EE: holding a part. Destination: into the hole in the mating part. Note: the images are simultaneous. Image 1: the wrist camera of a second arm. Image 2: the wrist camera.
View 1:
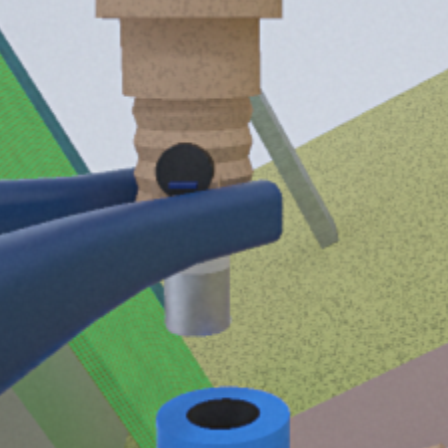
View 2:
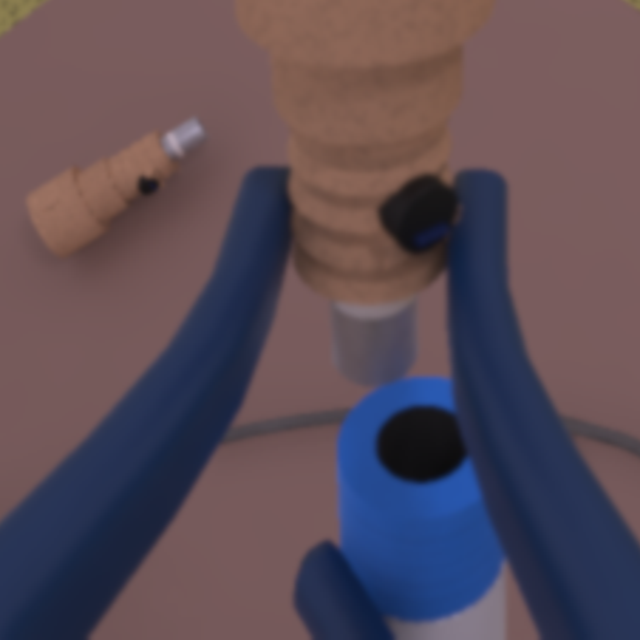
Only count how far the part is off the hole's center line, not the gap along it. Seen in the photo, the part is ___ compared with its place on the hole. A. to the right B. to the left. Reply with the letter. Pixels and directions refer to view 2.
B
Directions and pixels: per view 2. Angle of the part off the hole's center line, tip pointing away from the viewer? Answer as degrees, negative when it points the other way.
0
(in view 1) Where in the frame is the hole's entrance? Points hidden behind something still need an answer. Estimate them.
(223, 413)
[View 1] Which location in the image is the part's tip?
(198, 326)
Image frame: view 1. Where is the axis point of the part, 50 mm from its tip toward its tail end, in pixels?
(190, 4)
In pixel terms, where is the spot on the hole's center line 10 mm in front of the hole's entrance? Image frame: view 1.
(222, 353)
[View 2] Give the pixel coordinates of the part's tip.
(375, 354)
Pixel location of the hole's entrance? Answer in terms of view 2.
(422, 442)
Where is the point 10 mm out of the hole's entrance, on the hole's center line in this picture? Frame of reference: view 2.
(422, 378)
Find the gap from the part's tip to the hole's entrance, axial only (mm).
13.2 mm
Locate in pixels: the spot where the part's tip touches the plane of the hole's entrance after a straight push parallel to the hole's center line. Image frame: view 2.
(377, 439)
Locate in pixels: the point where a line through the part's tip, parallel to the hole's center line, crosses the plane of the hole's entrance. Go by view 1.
(200, 403)
